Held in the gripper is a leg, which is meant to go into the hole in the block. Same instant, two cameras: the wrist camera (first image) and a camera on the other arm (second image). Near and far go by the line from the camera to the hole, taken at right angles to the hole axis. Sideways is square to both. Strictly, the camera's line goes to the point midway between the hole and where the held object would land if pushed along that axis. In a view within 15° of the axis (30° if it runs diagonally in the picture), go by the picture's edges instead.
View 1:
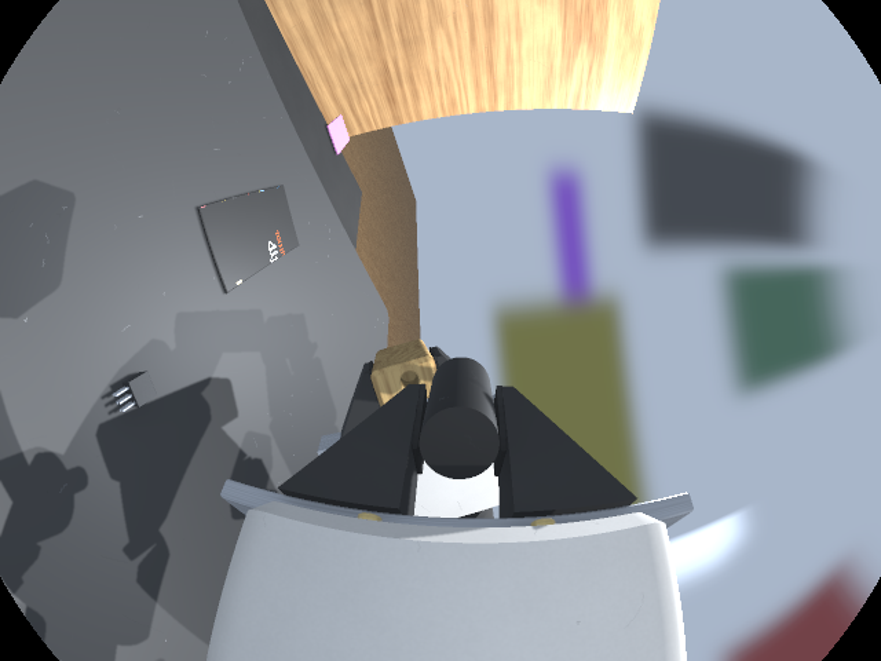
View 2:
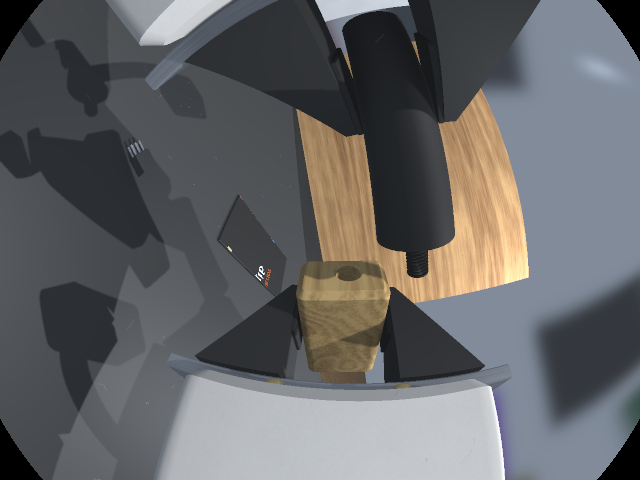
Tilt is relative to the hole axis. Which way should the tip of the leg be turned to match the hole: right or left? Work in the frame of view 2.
Left

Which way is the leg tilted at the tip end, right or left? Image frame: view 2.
Right

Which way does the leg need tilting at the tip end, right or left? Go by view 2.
Left

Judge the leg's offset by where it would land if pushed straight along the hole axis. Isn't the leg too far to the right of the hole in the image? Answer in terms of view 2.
Yes

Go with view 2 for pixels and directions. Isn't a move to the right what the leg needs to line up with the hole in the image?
No

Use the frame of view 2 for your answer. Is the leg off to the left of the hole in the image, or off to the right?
It's off to the right.

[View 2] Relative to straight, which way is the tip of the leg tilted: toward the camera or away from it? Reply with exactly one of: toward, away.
toward

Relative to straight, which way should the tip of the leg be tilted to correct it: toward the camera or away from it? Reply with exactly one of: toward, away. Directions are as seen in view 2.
away

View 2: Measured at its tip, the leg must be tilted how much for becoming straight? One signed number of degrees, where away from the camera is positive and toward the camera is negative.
+6°
